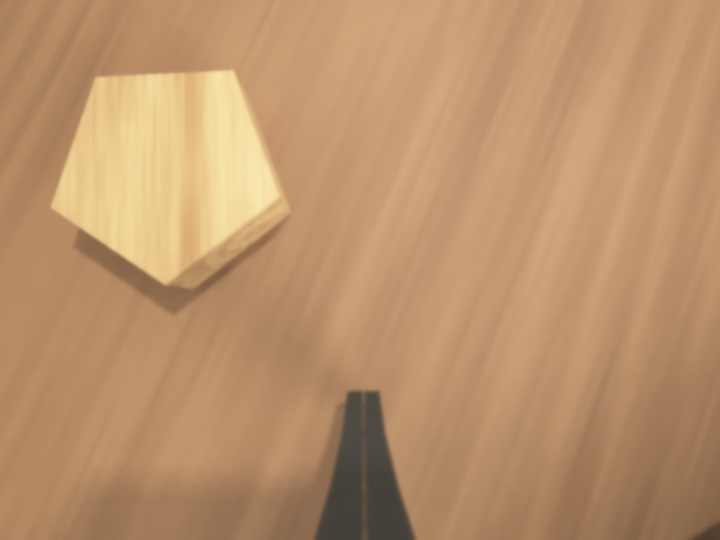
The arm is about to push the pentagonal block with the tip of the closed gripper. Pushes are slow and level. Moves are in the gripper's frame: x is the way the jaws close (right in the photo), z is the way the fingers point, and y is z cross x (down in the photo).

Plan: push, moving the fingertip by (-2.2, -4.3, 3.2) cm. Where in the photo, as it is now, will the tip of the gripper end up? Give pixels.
(261, 156)

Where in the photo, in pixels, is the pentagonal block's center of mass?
(179, 176)

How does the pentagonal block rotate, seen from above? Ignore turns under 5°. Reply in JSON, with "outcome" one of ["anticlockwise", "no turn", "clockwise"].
{"outcome": "anticlockwise"}
